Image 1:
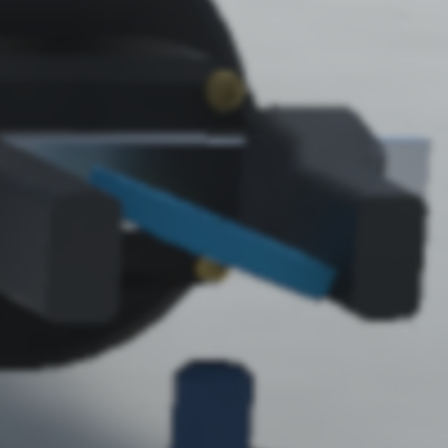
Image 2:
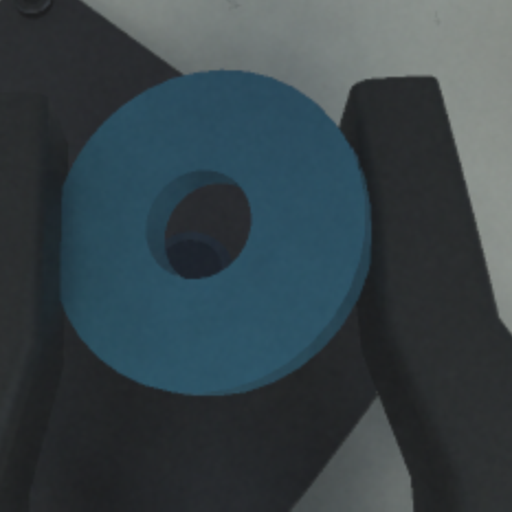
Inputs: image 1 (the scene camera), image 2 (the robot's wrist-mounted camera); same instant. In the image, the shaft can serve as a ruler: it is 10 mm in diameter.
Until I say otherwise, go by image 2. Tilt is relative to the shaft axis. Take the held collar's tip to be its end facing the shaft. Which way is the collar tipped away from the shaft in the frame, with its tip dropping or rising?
rising

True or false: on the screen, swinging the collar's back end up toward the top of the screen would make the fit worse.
False

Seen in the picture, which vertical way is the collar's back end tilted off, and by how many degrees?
Down, 2°

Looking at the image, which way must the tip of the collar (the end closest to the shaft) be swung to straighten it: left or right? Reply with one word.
left

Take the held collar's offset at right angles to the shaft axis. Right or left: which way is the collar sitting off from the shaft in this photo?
right

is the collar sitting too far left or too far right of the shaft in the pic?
too far right

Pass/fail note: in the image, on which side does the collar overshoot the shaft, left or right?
Right
